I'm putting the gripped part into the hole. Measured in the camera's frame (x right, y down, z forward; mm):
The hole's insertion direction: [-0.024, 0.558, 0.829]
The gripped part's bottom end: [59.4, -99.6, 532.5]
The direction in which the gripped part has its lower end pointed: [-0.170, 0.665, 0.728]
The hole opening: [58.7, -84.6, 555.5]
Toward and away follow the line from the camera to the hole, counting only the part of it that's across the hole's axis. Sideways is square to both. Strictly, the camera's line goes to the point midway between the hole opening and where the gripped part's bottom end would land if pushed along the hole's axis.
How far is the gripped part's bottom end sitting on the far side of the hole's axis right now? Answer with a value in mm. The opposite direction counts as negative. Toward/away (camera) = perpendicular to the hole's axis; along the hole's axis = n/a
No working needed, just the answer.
-0.4
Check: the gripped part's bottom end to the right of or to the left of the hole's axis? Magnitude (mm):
right, 0.1 mm
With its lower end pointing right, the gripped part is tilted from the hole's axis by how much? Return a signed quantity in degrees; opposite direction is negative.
-7
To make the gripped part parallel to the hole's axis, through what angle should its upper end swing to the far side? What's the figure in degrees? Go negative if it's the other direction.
-10
